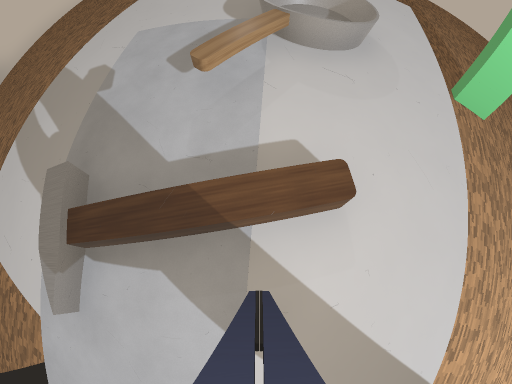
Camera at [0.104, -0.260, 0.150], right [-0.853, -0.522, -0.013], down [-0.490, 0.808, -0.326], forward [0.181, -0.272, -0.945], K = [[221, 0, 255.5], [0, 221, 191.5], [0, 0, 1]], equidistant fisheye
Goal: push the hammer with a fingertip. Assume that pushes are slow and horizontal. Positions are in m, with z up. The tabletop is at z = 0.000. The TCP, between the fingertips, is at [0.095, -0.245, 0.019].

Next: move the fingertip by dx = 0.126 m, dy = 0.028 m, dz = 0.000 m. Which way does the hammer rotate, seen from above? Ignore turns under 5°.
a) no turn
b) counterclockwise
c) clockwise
b
